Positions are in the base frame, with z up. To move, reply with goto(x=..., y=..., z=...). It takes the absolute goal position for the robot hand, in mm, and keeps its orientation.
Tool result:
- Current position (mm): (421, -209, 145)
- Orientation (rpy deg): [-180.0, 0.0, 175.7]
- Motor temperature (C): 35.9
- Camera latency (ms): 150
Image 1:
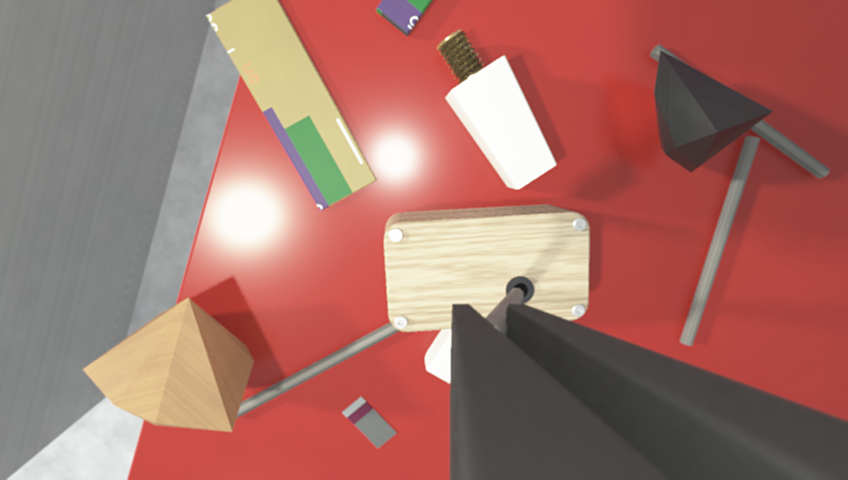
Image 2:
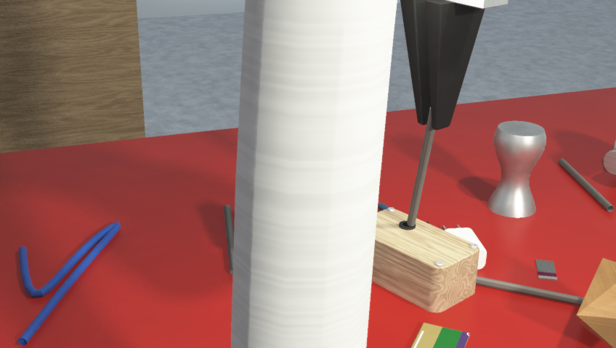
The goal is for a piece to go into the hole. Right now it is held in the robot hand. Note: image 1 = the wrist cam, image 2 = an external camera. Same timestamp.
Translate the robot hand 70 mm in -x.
goto(x=351, y=-209, z=145)
